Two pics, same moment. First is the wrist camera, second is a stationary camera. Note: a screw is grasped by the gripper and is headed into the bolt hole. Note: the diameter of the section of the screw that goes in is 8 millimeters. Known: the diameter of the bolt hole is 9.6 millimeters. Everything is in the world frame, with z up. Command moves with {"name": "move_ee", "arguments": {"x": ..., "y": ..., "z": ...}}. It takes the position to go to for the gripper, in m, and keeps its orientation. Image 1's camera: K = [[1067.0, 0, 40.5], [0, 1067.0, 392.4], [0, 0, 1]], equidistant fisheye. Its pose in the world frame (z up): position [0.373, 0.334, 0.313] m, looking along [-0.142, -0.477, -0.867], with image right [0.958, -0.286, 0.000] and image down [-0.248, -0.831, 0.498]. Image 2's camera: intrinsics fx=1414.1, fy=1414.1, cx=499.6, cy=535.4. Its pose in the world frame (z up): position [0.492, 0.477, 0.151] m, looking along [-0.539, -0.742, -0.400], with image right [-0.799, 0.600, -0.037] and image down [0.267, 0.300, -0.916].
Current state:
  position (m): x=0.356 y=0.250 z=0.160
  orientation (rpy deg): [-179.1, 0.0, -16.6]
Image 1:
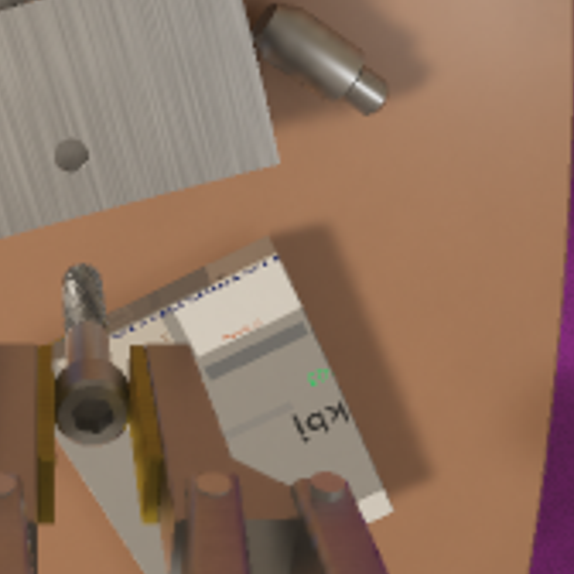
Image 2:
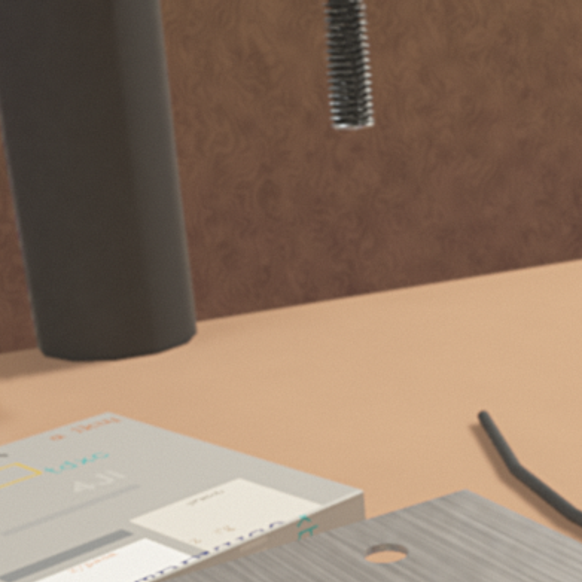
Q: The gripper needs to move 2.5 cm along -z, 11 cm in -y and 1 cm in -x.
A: {"name": "move_ee", "arguments": {"x": 0.346, "y": 0.140, "z": 0.135}}
